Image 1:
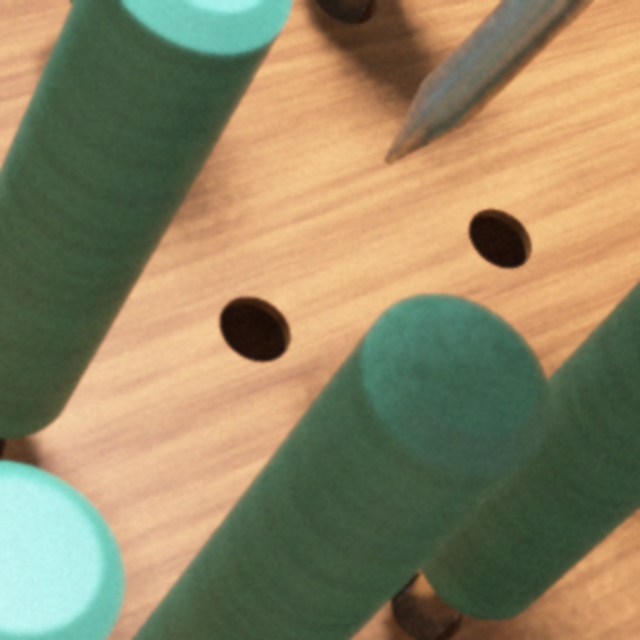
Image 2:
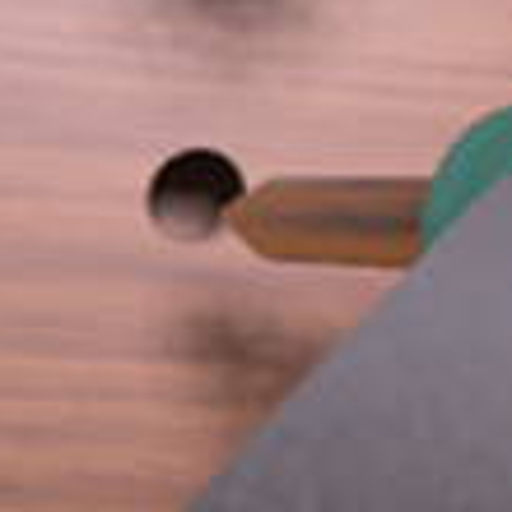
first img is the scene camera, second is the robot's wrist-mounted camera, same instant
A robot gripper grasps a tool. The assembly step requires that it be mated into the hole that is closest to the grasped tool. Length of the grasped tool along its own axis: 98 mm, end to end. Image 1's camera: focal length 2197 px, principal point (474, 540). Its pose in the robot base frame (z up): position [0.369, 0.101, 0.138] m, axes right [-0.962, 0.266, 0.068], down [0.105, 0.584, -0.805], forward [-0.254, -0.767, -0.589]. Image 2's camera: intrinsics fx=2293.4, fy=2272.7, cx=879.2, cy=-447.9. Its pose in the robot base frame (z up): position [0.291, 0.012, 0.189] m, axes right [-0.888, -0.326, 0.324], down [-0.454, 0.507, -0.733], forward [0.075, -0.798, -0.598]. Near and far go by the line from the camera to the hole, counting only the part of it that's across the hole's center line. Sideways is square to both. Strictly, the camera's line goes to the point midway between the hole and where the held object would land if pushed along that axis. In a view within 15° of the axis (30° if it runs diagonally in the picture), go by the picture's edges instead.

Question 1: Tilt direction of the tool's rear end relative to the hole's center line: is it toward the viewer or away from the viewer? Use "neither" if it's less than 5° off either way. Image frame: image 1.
away
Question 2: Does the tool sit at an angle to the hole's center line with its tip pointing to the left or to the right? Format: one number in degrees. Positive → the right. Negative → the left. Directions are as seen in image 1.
-9.2
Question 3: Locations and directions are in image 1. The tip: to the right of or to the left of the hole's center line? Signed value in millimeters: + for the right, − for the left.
1.3
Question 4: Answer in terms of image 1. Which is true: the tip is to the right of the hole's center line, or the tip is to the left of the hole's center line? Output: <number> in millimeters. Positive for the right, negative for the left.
1.3
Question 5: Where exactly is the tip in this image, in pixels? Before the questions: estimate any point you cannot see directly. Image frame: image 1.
(387, 160)
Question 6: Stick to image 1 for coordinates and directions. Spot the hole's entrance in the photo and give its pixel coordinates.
(255, 329)
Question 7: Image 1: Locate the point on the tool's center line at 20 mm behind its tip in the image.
(533, 15)
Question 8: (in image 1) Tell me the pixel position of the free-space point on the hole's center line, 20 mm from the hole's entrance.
(325, 226)
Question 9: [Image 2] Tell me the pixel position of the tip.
(225, 215)
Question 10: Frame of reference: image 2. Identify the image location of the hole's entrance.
(196, 196)
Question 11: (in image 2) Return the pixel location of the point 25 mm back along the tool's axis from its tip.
(408, 222)
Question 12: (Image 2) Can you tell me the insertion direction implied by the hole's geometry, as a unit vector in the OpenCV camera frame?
[-0.33, 0.26, 0.91]
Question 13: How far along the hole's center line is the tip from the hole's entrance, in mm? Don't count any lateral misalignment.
33.2 mm
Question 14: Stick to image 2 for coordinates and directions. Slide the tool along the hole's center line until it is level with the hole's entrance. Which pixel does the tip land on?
(197, 214)
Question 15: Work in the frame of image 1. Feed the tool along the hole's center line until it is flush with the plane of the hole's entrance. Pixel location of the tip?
(264, 339)
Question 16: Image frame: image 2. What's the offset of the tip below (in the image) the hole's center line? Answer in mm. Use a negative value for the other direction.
1.4
